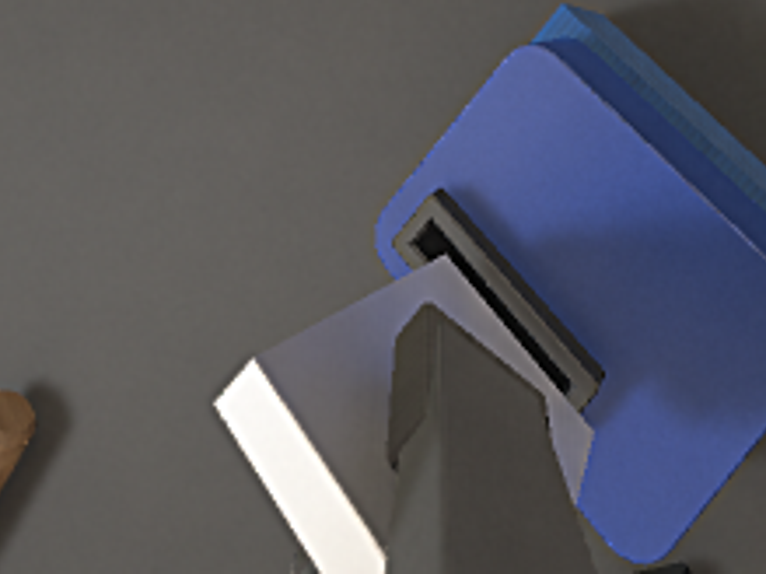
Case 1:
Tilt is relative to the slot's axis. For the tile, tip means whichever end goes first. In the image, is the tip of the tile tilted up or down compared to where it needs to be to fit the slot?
down
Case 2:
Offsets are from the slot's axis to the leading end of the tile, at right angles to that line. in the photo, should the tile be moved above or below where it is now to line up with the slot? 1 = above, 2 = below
1
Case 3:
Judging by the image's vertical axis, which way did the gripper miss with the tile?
Down
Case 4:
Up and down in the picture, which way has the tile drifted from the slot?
Down
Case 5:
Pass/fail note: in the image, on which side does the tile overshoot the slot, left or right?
Right
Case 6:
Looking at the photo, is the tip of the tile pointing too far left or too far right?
It's pointing too far left.
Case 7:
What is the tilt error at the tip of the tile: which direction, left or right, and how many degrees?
Left, 5°
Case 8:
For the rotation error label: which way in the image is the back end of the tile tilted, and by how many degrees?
Right, 5°
